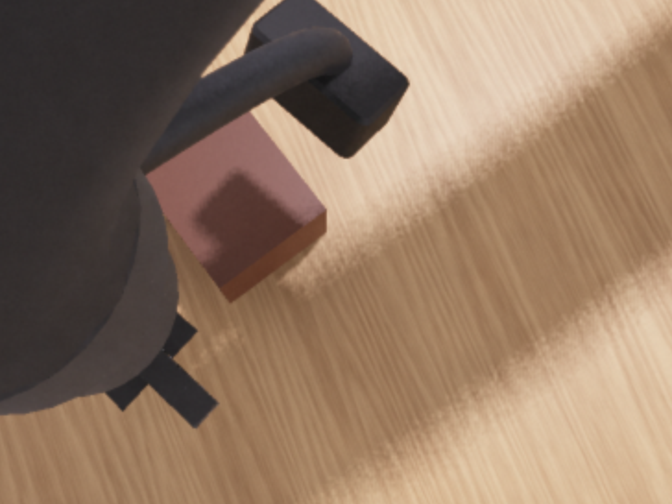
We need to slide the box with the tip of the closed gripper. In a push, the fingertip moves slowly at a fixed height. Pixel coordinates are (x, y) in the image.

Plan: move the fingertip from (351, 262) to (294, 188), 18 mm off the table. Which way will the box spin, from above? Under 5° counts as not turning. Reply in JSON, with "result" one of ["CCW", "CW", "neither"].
{"result": "CCW"}

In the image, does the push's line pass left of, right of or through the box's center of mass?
Right of it

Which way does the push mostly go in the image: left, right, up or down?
up
